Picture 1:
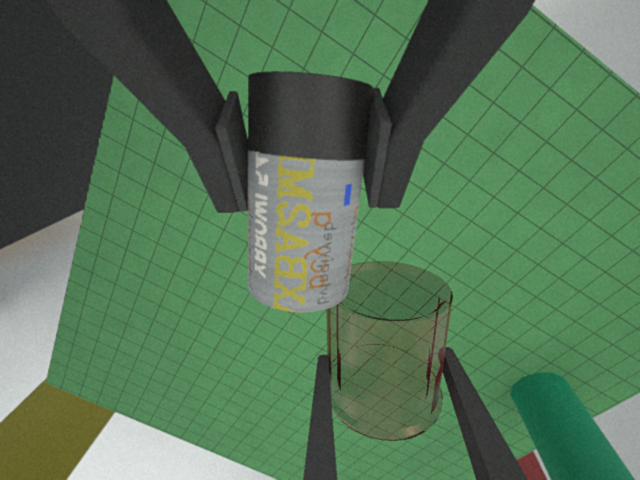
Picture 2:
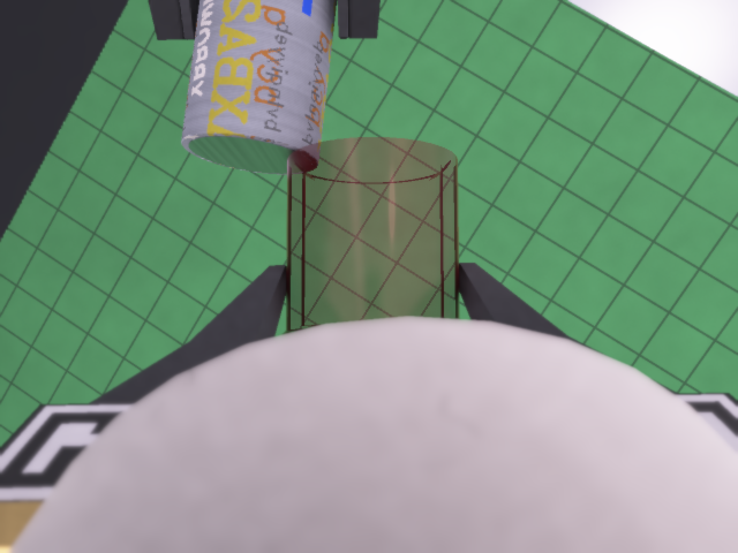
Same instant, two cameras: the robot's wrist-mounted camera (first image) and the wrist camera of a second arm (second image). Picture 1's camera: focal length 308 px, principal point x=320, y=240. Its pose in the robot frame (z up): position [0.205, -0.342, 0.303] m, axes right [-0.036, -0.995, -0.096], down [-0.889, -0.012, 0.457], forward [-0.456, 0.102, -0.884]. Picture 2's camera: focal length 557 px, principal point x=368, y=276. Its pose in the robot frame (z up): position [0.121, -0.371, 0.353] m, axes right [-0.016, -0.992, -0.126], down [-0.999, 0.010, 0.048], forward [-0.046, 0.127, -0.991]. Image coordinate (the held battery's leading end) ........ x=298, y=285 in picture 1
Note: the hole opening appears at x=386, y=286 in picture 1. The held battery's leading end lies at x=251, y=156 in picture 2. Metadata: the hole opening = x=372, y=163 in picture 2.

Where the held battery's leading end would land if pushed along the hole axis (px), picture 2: x=251, y=163
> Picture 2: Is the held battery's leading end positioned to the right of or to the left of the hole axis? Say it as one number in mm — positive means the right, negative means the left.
-30
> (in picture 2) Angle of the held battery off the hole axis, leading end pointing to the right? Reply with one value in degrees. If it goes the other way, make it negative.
-6
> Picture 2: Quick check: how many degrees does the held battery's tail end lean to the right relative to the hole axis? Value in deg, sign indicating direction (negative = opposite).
6
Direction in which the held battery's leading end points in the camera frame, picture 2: [-0.10, 0.99, -0.07]
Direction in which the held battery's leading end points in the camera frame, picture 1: [-0.08, 0.94, 0.34]
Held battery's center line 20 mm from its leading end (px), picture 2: x=260, y=78
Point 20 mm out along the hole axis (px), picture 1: x=390, y=230
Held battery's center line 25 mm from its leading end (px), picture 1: x=303, y=212
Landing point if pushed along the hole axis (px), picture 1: x=298, y=289
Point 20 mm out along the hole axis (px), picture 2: x=372, y=84
